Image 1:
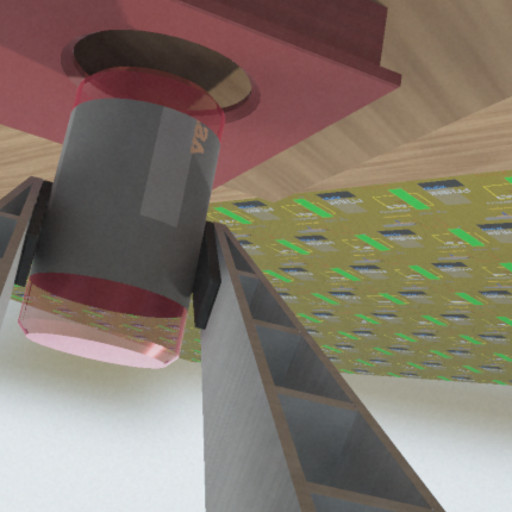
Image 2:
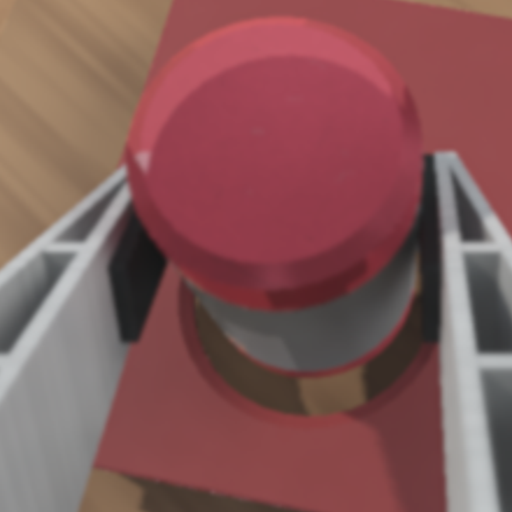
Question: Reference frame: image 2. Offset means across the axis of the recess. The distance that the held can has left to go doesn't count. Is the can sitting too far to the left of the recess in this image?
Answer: No
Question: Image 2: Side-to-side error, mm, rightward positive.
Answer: 1 mm
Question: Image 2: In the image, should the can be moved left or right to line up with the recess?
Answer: Left
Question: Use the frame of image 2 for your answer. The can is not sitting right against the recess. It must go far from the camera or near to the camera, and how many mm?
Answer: Near to the camera, by 1 mm.
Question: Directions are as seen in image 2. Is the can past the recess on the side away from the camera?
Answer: Yes
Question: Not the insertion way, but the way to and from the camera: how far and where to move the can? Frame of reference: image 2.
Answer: 1 mm closer to the camera
